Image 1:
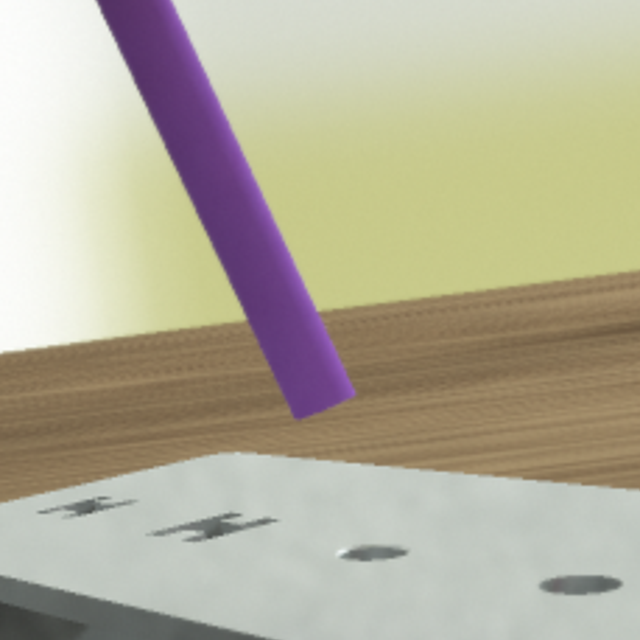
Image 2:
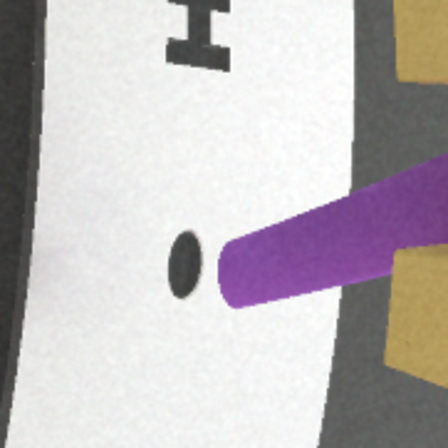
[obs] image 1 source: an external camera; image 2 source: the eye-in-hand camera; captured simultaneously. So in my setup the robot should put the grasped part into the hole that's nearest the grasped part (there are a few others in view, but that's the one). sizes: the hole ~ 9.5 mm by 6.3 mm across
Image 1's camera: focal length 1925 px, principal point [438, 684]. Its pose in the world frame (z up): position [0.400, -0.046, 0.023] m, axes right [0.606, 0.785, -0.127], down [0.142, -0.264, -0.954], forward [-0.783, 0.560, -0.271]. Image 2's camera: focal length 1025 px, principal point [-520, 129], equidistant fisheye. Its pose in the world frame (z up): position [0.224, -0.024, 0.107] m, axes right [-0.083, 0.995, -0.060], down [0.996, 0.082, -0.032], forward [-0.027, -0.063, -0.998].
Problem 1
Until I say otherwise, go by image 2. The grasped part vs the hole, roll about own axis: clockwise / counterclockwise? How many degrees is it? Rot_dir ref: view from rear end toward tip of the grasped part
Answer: 5° counterclockwise
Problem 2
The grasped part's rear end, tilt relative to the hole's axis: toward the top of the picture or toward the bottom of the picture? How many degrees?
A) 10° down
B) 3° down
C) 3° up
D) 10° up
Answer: D
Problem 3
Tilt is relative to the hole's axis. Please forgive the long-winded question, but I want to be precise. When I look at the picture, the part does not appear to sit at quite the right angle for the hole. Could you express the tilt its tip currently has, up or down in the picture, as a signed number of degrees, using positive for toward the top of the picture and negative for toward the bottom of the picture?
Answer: -10°
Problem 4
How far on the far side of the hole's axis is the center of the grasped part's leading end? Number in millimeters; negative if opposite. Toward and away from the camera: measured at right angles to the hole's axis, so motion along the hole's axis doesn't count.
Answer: -3.4
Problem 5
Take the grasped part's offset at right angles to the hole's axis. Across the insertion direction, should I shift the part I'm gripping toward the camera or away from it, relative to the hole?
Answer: I should shift it away from the camera.
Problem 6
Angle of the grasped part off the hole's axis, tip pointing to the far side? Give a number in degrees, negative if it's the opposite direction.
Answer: 14
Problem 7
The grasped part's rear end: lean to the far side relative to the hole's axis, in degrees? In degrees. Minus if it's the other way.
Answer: -14
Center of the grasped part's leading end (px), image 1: [325, 406]
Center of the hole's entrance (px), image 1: [373, 552]
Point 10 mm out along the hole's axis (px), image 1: [360, 460]
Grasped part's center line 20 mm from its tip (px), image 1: [240, 226]
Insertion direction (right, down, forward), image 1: [0.13, 0.95, 0.27]
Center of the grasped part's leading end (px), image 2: [235, 274]
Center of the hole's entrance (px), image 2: [186, 264]
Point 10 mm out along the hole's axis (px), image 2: [226, 271]
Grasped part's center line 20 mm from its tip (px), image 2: [308, 252]
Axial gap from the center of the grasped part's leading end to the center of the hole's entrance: 16.3 mm
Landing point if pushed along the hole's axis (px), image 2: [167, 263]
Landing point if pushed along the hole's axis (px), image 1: [347, 559]
